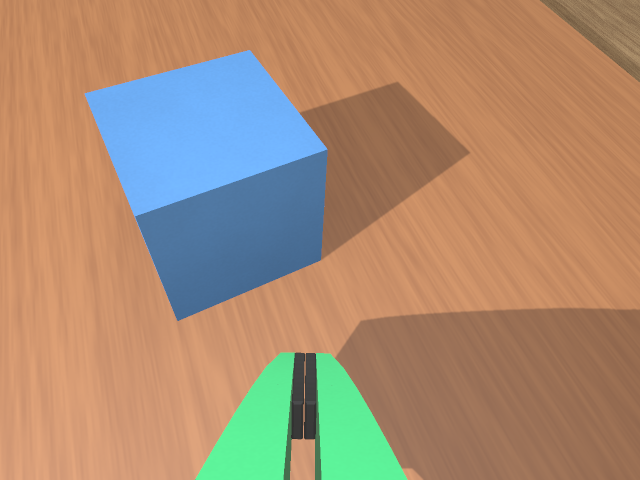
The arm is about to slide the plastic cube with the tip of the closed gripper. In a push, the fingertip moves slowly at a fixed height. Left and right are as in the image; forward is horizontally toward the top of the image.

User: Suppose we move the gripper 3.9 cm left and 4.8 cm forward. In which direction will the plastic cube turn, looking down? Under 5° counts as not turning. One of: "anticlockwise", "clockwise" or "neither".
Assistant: clockwise

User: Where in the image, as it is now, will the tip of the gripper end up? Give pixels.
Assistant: (176, 215)

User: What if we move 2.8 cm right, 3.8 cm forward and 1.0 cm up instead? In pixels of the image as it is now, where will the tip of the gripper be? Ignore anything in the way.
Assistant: (409, 225)
